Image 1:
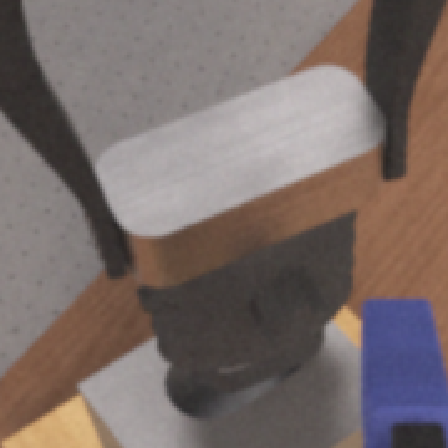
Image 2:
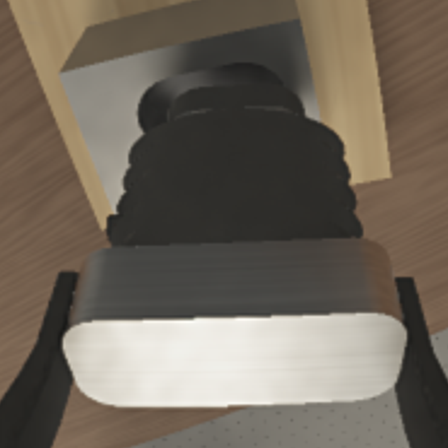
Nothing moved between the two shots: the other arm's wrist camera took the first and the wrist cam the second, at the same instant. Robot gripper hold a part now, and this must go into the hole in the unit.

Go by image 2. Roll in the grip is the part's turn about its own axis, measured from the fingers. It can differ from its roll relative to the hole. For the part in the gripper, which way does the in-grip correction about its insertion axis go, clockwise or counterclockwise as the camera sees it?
clockwise
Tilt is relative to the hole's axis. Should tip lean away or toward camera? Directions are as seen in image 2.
away
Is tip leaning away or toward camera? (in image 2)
toward
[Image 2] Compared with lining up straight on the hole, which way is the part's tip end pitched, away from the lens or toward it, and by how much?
Toward the lens, 4.4°
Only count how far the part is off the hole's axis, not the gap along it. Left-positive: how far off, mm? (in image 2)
-5.6 mm
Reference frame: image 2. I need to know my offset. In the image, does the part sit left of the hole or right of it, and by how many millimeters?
Right of it, 5.6 mm
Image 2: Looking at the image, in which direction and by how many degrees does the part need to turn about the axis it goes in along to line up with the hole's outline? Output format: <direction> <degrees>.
counterclockwise 9.5
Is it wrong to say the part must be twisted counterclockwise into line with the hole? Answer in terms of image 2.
No
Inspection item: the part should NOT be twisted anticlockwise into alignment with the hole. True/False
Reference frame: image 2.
False
